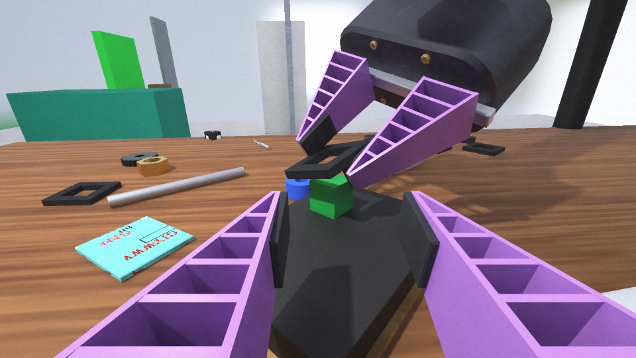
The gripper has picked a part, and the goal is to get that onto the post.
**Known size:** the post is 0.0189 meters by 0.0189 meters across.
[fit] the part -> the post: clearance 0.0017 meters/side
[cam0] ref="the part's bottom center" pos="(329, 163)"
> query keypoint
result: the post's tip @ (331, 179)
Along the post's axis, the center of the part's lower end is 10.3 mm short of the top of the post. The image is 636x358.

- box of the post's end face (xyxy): [309, 171, 353, 188]
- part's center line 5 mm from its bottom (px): (326, 155)
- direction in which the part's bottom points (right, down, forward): [0.35, 0.88, 0.31]
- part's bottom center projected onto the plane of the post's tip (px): (329, 180)
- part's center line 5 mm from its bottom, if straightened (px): (329, 155)
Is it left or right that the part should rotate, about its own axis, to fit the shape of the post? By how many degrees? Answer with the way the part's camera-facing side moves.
6° right
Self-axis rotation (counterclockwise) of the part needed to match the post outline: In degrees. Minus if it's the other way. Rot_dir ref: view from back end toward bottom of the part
6
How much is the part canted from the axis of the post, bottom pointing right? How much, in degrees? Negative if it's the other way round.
20
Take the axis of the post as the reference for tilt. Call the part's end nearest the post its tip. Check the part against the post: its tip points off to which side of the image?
Right
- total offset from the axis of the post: 1.9 mm
